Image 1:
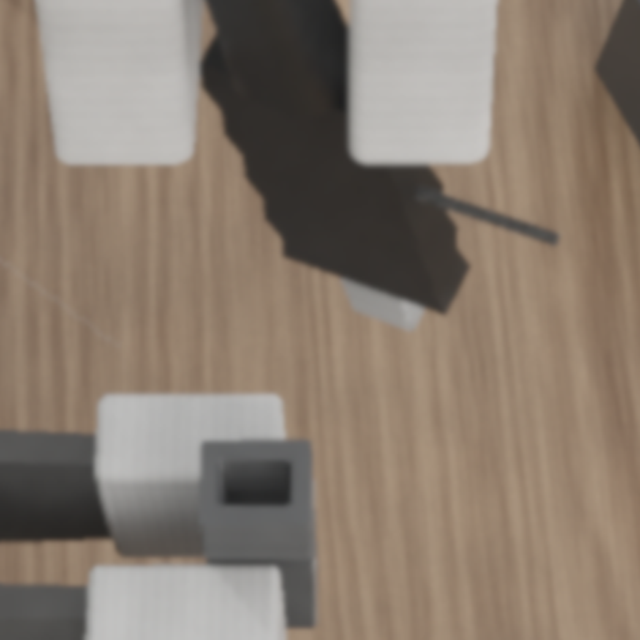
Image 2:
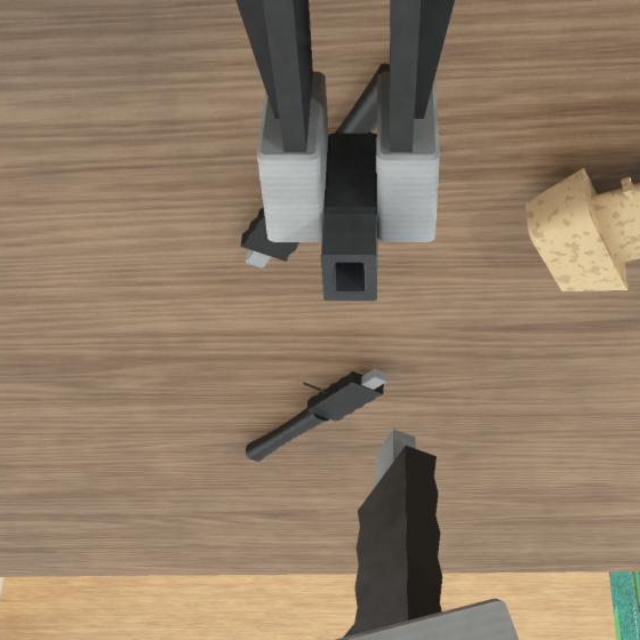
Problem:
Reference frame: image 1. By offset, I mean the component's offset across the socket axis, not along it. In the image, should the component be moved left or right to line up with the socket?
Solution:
Left

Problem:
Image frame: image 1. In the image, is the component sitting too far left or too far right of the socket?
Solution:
Right

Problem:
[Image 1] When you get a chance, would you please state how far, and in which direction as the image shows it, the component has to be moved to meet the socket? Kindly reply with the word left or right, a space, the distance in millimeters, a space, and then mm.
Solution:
left 10.4 mm

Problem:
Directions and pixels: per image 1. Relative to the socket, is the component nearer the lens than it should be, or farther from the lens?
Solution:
Farther

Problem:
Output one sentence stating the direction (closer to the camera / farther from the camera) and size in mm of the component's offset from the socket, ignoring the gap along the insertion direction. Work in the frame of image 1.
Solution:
The component is 5.4 mm farther from the camera.

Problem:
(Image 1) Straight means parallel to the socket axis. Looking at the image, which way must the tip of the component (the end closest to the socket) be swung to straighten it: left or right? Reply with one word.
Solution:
left

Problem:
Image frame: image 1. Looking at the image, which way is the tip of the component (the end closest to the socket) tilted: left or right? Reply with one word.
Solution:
right

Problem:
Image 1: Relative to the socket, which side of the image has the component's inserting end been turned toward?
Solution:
Right

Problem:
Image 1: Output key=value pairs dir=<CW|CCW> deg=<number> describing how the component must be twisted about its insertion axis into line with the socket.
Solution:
dir=CCW deg=26.7

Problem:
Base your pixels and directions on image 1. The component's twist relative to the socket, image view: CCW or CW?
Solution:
CW

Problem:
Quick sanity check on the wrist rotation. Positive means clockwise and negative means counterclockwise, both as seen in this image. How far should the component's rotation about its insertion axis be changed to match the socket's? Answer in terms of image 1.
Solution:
-26.7°
